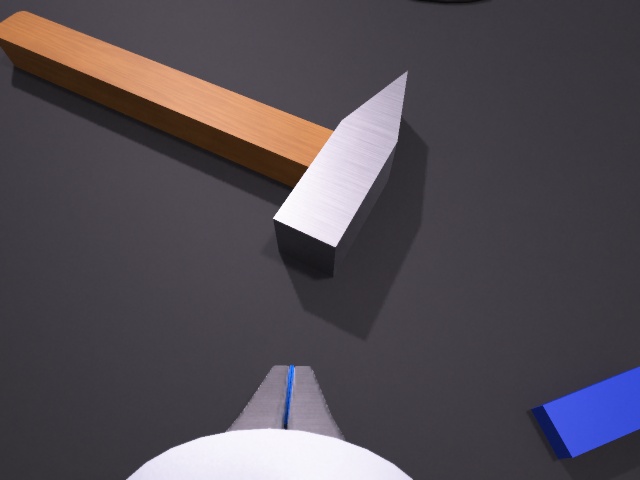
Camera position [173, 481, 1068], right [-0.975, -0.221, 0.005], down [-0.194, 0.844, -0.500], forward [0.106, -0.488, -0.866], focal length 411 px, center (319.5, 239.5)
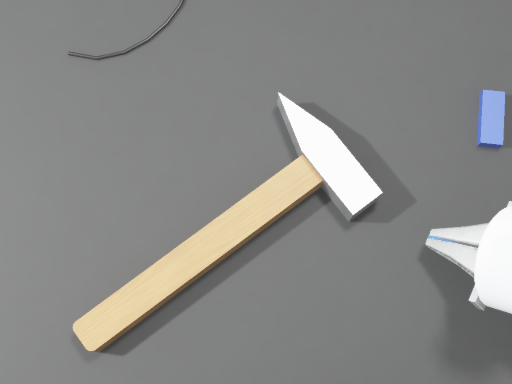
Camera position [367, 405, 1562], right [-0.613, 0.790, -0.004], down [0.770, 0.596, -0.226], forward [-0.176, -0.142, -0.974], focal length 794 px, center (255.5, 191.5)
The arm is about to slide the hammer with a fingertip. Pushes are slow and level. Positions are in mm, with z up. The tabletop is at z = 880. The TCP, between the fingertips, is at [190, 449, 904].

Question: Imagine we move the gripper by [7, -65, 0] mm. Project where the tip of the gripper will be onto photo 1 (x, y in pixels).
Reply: [313, 230]

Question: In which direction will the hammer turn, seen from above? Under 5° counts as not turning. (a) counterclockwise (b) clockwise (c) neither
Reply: c

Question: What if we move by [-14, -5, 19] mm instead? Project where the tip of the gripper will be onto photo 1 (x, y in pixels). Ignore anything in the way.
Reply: [330, 353]
